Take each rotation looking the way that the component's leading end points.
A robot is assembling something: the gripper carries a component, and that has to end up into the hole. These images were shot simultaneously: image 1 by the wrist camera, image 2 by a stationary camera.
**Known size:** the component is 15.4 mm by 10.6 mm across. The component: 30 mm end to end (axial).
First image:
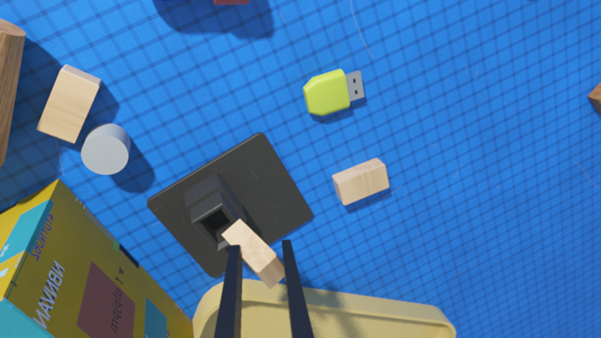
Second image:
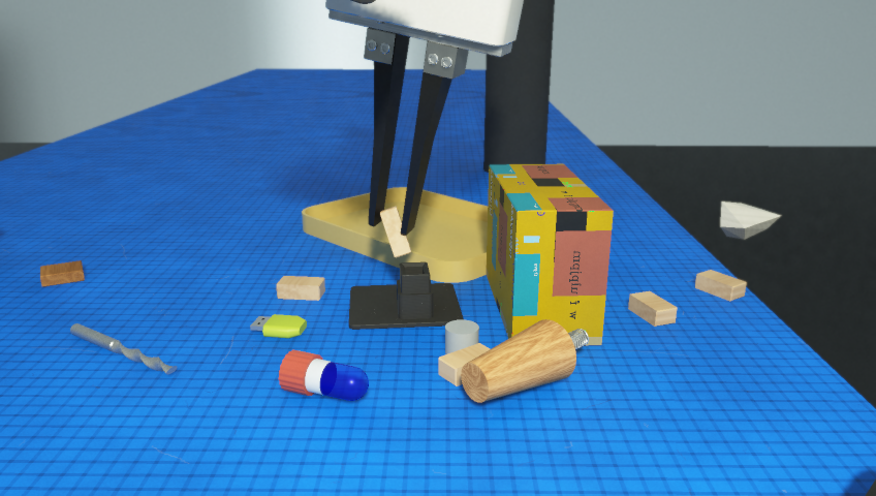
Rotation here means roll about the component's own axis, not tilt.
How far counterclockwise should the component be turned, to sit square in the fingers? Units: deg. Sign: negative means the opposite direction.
-21.2
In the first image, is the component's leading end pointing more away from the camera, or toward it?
away
